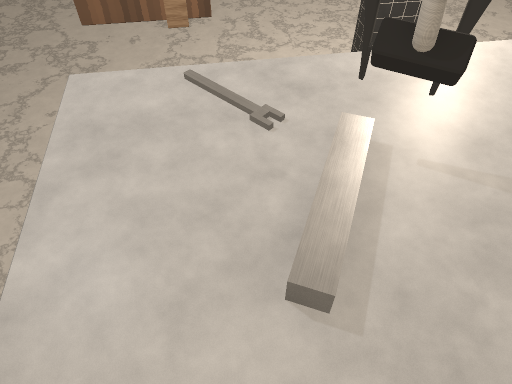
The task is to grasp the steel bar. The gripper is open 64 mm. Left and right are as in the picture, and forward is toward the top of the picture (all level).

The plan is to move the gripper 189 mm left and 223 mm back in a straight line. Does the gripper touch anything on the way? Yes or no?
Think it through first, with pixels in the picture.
Path of the gripper's tip: (395, 84) to (173, 292)
Height above the table: 89 mm to 89 mm
Nothing is in the way.
Answer: No
